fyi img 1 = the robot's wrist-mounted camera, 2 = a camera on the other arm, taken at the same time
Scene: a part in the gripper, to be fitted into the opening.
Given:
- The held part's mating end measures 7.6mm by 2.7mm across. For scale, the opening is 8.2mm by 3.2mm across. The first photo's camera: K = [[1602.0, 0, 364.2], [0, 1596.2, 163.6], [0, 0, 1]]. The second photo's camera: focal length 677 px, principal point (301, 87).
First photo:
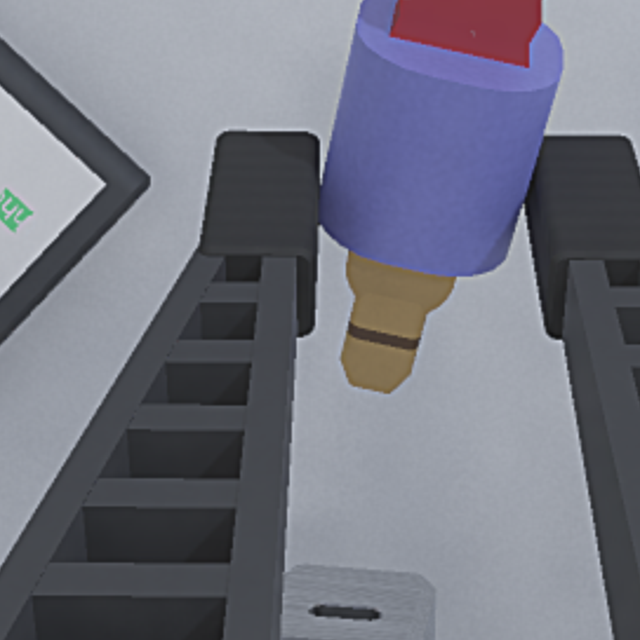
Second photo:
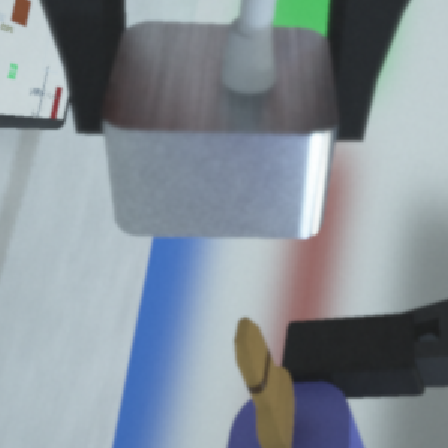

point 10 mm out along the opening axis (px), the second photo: (240, 242)

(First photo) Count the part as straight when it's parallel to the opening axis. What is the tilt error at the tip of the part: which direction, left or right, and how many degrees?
Left, 10°

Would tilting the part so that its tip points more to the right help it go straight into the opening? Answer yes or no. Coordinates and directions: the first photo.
yes

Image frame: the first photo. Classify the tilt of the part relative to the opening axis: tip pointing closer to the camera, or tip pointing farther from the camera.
farther

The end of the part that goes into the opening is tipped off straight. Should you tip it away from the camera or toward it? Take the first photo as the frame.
toward

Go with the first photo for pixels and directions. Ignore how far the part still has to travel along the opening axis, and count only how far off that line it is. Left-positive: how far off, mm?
-2.2 mm

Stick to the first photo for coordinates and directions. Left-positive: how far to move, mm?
2.2 mm
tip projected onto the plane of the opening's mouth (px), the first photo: (365, 615)
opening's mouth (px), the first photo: (345, 611)
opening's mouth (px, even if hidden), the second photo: (243, 186)
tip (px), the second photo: (241, 330)
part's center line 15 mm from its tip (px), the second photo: (274, 405)
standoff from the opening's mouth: 25.7 mm
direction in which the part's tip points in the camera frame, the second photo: [-0.28, -0.87, -0.40]
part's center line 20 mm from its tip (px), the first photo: (410, 229)
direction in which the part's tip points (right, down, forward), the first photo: [-0.20, 0.84, 0.50]

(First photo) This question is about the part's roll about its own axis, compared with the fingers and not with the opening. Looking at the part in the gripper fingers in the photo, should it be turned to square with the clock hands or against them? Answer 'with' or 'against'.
against

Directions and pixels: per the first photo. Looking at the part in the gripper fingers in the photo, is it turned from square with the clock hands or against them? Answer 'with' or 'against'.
with
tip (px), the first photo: (370, 385)
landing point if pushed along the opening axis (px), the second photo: (248, 201)
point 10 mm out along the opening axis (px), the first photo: (347, 523)

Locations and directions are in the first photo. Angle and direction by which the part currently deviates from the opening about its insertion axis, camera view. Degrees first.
6° counterclockwise

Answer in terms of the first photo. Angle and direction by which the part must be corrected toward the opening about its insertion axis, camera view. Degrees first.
6° clockwise
